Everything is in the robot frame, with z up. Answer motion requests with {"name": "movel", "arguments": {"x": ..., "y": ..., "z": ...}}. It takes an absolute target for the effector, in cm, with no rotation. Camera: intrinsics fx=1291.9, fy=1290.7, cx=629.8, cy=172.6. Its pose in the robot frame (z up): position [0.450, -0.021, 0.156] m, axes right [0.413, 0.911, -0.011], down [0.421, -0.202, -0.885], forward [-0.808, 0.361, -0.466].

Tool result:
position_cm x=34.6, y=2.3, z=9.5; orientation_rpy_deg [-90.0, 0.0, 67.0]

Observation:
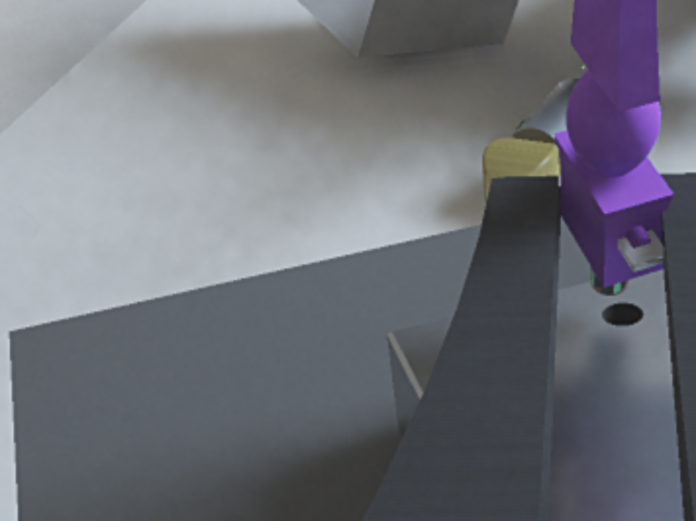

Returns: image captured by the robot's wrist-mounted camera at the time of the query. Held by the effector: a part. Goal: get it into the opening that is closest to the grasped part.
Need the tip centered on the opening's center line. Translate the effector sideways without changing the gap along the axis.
{"name": "movel", "arguments": {"x": 34.7, "y": 2.4, "z": 9.5}}
